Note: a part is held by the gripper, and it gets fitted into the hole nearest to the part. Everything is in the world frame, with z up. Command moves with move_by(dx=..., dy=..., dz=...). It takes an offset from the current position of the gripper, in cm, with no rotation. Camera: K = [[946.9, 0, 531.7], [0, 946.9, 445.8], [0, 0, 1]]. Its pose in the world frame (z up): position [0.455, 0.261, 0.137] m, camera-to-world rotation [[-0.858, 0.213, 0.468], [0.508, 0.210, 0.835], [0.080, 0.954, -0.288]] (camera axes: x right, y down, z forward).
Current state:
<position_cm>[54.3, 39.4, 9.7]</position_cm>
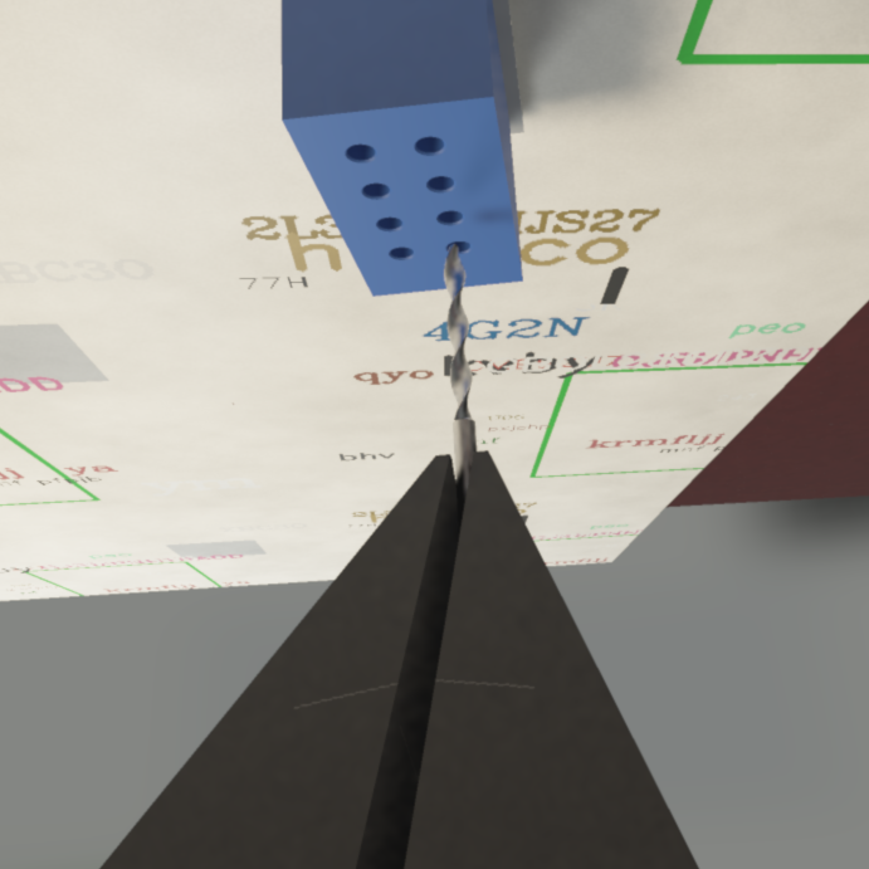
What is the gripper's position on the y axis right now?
39.4
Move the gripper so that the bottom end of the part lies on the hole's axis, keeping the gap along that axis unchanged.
move_by(dx=0.0, dy=0.0, dz=0.0)
